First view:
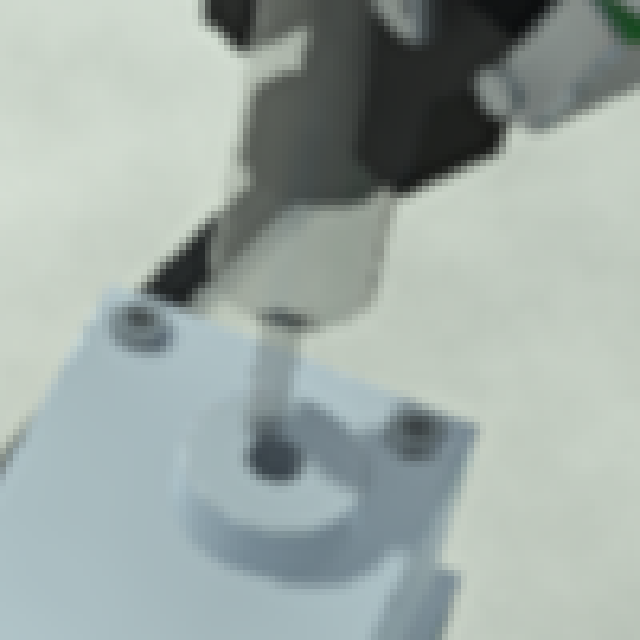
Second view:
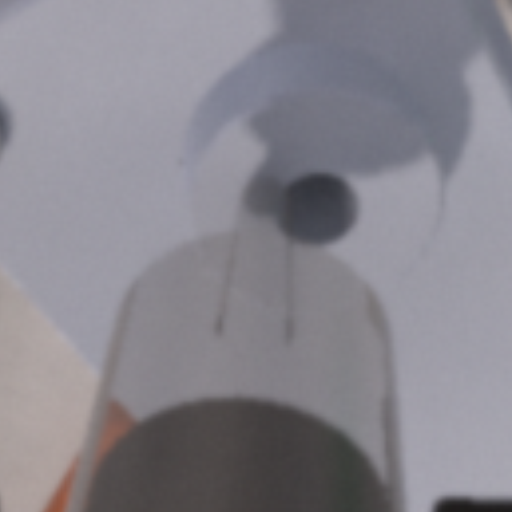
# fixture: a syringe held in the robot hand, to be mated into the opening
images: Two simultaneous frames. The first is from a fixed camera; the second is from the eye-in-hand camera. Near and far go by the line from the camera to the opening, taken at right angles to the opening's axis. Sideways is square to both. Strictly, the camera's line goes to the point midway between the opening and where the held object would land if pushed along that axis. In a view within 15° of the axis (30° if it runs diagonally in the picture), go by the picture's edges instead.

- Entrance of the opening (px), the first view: [276, 459]
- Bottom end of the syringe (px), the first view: [262, 428]
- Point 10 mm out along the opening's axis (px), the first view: [292, 399]
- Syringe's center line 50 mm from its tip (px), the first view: [338, 50]
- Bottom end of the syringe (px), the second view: [265, 200]
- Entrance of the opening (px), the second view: [317, 210]
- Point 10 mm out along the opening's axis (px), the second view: [336, 288]
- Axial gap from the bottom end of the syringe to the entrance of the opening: 0.4 mm
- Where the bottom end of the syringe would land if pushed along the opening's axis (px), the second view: [265, 198]
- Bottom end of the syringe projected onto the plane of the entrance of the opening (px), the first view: [261, 430]

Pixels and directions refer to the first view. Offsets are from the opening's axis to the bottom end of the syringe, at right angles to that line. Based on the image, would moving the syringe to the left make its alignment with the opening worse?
Yes

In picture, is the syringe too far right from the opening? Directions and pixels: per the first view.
No

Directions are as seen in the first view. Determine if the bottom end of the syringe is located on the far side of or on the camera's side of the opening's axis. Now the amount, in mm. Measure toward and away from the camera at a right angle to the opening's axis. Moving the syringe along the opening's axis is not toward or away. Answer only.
Far side, 3.4 mm

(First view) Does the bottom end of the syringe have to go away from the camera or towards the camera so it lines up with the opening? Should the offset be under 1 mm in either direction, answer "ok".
Towards

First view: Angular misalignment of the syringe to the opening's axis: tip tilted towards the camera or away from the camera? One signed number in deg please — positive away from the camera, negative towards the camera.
-9.0

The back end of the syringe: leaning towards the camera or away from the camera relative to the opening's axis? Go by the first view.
Away

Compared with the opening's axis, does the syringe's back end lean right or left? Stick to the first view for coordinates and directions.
Left

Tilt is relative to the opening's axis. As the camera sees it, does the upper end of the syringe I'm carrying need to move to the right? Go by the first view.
Yes
